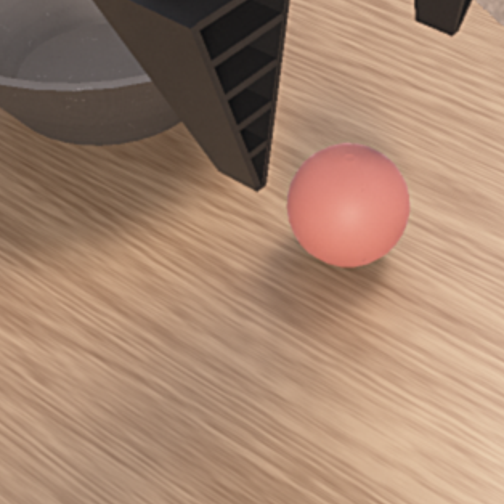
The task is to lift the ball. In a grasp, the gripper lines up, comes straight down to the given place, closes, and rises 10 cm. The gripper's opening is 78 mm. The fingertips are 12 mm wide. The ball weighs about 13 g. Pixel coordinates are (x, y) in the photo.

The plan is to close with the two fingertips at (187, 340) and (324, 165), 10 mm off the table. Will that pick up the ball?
No.
